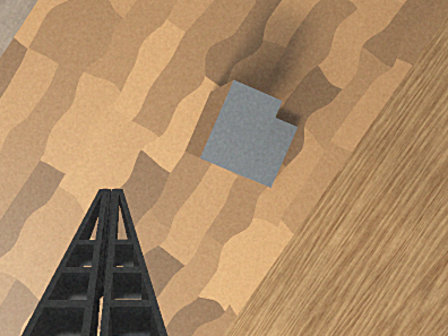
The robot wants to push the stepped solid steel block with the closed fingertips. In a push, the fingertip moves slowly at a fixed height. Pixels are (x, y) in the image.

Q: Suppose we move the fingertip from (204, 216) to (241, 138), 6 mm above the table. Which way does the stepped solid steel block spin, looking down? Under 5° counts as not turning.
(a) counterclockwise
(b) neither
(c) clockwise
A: a
